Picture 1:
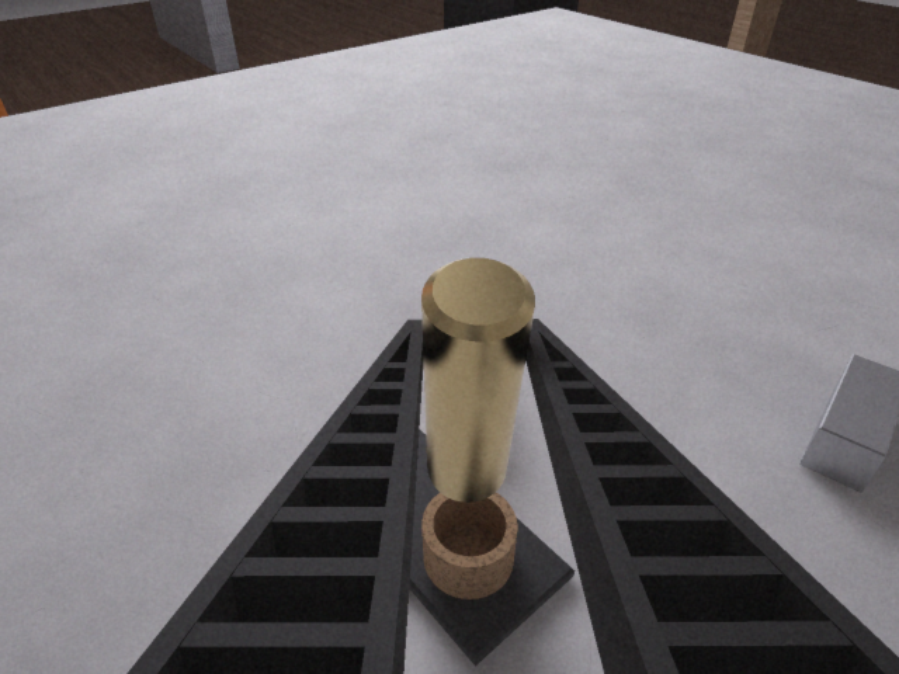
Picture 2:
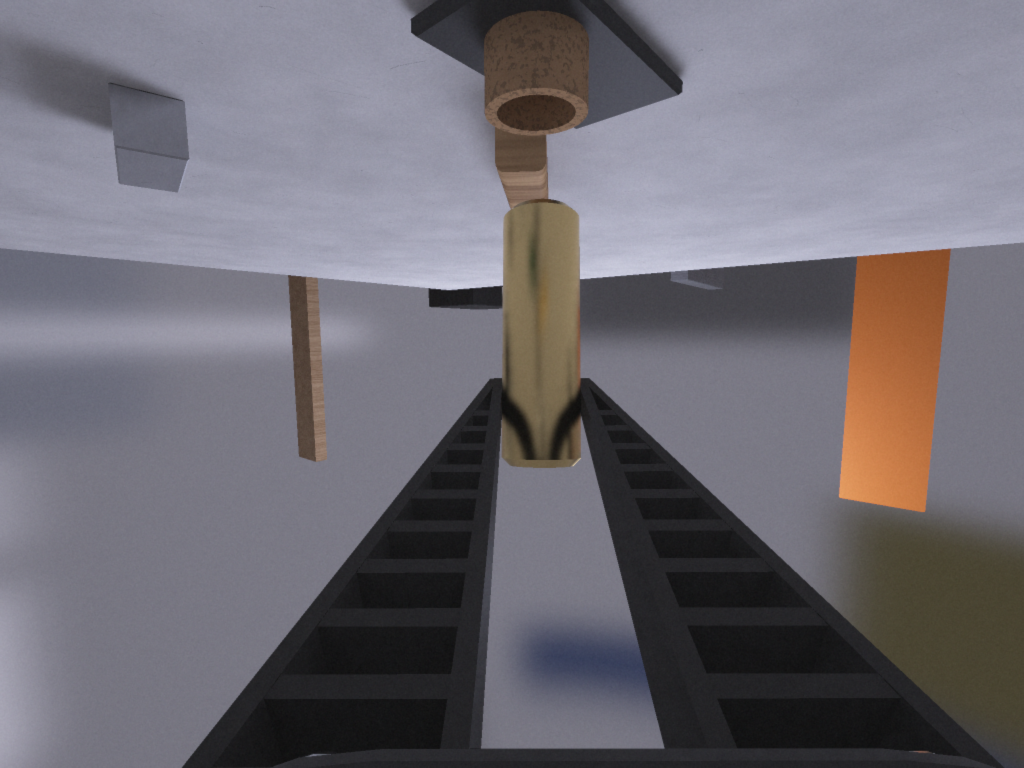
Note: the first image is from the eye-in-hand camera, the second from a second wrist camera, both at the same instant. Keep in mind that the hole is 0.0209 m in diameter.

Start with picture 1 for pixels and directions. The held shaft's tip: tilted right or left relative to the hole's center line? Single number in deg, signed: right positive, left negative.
-1
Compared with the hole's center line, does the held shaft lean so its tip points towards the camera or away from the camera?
away
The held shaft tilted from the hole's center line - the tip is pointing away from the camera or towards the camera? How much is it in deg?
away, 11°
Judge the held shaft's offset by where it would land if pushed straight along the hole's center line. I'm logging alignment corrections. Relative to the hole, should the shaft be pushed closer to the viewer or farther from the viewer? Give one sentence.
It should be pushed farther from the viewer.
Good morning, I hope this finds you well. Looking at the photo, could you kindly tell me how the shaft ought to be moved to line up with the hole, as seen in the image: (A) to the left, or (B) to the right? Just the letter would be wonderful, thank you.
B
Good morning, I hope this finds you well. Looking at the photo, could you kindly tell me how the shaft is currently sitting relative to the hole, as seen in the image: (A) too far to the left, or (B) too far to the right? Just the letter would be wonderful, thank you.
A
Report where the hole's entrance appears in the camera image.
(469, 523)
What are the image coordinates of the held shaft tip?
(466, 468)
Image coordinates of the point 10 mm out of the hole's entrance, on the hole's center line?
(470, 502)
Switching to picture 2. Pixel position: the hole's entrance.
(536, 114)
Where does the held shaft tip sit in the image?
(541, 213)
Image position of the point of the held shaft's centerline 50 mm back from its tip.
(541, 398)
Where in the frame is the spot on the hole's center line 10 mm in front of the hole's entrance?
(536, 153)
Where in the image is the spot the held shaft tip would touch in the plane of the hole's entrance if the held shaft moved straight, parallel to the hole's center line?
(541, 112)
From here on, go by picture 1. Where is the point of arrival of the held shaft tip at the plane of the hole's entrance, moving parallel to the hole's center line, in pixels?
(465, 526)
